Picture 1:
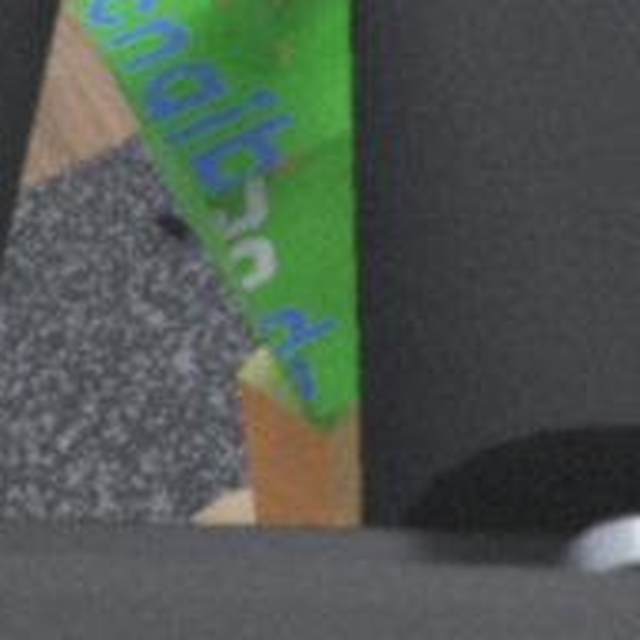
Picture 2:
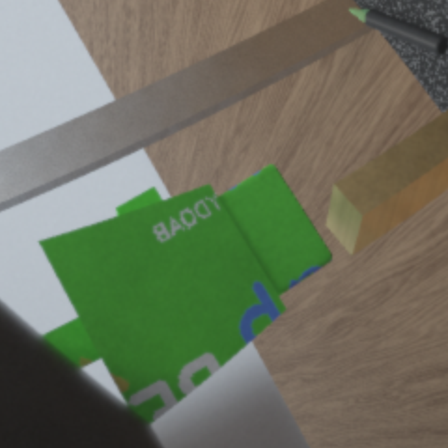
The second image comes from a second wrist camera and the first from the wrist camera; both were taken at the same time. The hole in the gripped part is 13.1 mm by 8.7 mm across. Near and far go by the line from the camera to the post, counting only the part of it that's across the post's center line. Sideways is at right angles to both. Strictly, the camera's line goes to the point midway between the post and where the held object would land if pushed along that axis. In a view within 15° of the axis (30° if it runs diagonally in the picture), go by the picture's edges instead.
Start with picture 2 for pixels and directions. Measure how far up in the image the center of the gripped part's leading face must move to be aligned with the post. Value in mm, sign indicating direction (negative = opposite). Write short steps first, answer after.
Leading end at (289, 222), post at (343, 221)
Gap along the axis ≈ 8.6 mm
Pushed straight on, it lands at (330, 197)
Its miss has a component of 26.7 px up in the image
Scale that way ≈ 5.78 px/mm
Offset = 26.7 / 5.78 = 4.6 mm
Final answer: -4.6

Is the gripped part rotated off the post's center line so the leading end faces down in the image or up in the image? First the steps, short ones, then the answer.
Leading end at (289, 222)
30 mm back along its center line: (129, 317)
If it were straight, that would be at (125, 307)
The difference has a component of 10.4 px down in the image
At about 6.18 px/mm, that's 10.4 / 6.18 = 1.7 mm
Its tail end leans asin(1.7 / 30) = 3° that way, so its leading end points up in the image
Final answer: up

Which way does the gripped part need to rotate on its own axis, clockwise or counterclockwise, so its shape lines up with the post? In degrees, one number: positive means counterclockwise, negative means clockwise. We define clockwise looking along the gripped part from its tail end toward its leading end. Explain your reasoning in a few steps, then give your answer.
Across its leading end, its midline runs from (260, 177) to (317, 266)
Matched to the post, that would run from (259, 186) to (320, 260)
So it's rolled about 24° clockwise
Final answer: 24

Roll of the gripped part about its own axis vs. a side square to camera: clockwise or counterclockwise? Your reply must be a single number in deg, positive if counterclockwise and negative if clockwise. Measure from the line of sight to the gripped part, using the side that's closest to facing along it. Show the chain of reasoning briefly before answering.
Across its leading end, its midline runs from (260, 177) to (317, 266)
Square to the camera, that would run from (261, 177) to (316, 266)
So it's rolled about 2° counterclockwise
Final answer: 2

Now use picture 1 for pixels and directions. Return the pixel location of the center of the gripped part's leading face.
(339, 304)

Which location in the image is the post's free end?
(304, 377)

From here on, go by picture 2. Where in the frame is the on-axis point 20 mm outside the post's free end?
(243, 279)

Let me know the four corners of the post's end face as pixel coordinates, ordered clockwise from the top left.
(333, 183), (362, 216), (351, 256), (325, 225)

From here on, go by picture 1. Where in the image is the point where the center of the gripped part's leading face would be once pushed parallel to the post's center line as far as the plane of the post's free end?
(343, 359)
